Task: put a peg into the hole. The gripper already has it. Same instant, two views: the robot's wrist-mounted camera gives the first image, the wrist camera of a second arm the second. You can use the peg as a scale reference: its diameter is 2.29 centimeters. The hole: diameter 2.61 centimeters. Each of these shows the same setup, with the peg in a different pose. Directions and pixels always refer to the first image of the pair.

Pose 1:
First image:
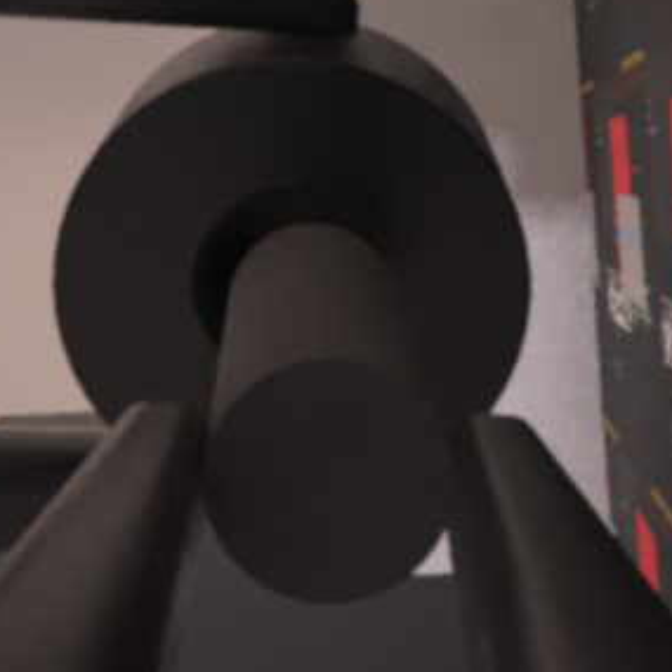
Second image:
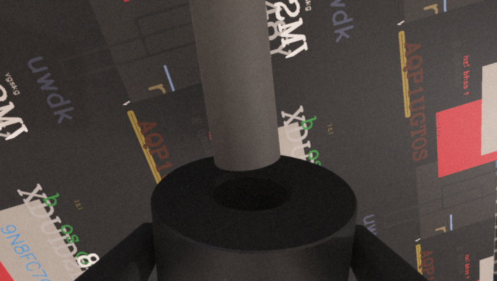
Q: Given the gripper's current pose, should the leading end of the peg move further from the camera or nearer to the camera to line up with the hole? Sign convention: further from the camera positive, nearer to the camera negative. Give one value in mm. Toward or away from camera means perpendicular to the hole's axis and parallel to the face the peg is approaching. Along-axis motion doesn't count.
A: 1.2

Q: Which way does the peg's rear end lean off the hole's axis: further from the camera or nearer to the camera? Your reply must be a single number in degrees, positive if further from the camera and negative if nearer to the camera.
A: -8
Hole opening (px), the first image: (294, 286)
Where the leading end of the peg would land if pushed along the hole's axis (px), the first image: (314, 280)

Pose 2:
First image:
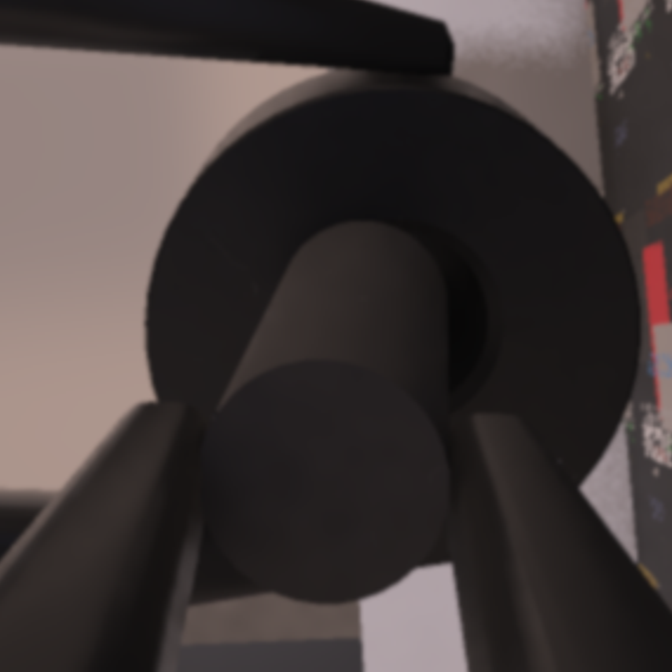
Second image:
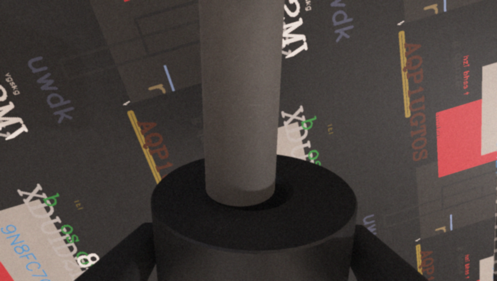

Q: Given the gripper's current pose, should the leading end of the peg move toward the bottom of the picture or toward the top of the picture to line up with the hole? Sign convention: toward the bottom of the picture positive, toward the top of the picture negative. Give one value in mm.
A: 3.8

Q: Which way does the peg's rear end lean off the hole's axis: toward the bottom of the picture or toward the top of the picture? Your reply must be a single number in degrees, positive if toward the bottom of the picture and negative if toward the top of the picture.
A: 0
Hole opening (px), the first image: (396, 324)
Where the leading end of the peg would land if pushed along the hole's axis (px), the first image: (363, 297)

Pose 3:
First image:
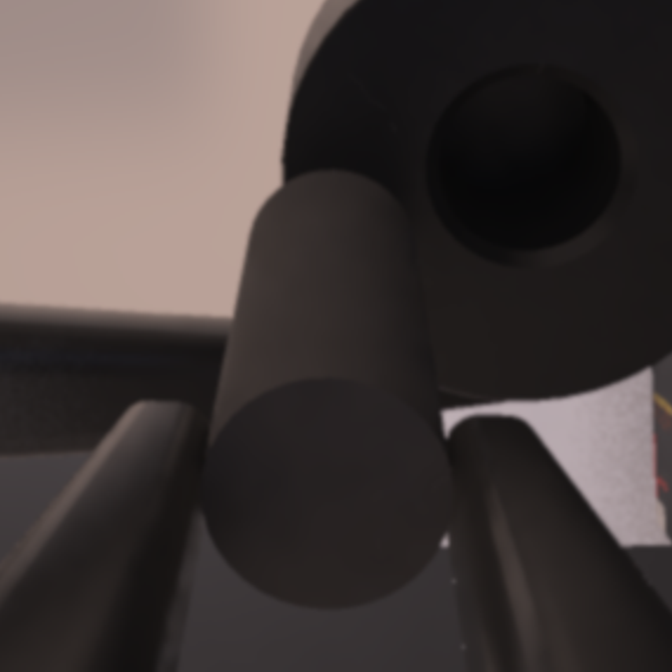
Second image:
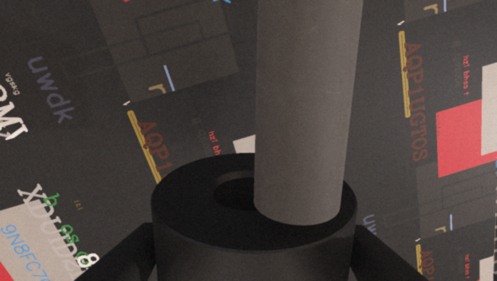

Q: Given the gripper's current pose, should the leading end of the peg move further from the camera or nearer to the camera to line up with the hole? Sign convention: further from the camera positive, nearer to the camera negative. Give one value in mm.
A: -2.8

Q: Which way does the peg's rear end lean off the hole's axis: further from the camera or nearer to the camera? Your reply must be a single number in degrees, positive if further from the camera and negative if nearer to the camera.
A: 0
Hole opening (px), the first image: (531, 167)
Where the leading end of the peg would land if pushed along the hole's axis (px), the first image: (331, 228)

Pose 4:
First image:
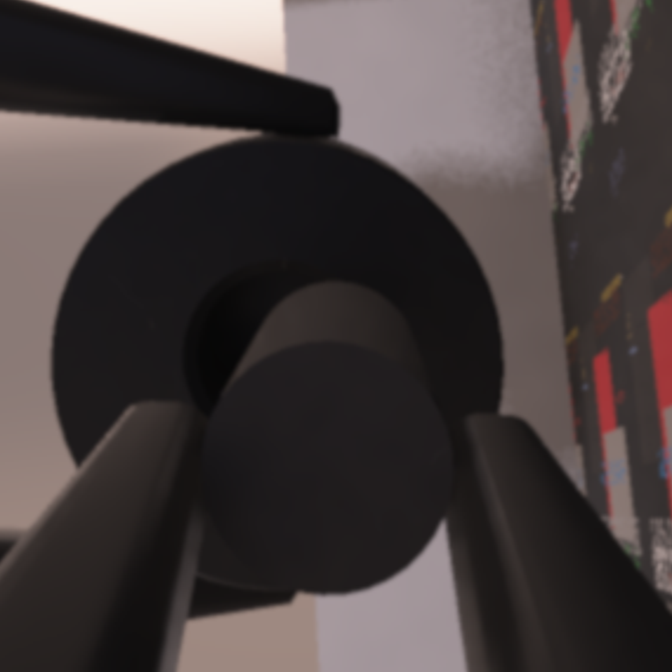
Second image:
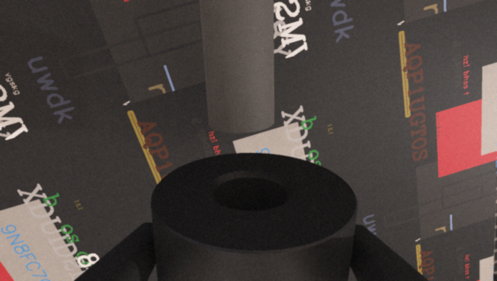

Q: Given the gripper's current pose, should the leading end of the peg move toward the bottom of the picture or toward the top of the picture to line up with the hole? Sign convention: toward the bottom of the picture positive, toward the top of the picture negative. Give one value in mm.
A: 2.8

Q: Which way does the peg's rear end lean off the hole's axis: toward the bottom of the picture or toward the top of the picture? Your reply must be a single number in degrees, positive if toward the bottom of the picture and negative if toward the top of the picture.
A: -3
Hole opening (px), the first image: (280, 357)
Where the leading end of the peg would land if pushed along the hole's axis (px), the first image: (335, 339)
